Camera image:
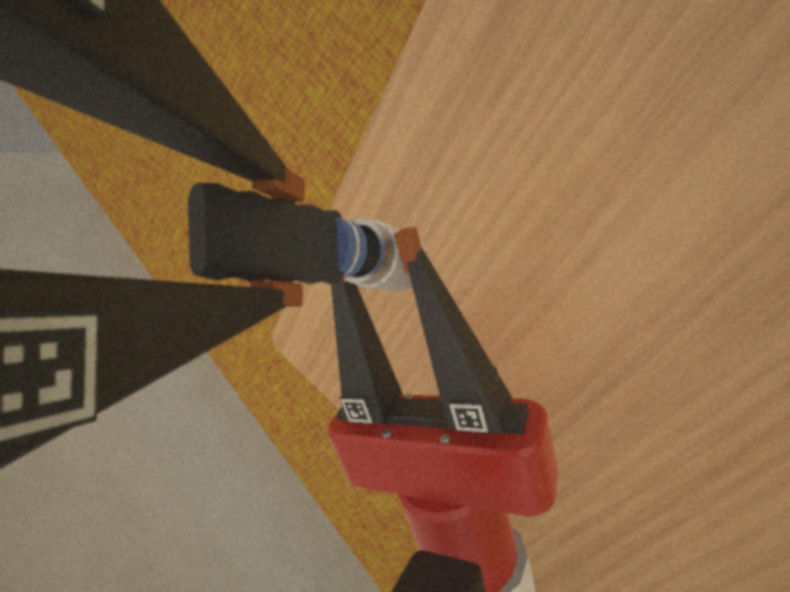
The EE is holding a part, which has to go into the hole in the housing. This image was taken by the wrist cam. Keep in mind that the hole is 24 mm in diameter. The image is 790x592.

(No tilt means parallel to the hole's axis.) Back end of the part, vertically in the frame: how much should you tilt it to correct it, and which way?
4.3°, up

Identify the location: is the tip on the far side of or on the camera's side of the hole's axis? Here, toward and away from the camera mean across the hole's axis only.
camera's side

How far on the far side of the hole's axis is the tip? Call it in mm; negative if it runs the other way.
-5.5

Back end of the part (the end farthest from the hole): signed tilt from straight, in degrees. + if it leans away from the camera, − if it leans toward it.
9.5°

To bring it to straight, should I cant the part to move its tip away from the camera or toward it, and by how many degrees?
Tip away from the camera, 9.5°

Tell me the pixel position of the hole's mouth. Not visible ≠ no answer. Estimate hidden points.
(357, 251)

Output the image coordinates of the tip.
(347, 249)

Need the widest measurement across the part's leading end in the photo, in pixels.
55 px

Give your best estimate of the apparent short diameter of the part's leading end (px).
37 px

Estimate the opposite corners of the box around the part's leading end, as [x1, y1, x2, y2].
[328, 221, 366, 276]

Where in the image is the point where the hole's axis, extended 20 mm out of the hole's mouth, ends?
(329, 244)

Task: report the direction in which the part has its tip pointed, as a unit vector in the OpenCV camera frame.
[0.65, 0.01, 0.76]

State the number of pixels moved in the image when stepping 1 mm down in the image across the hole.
2.3

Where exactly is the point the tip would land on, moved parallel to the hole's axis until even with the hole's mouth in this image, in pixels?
(367, 254)
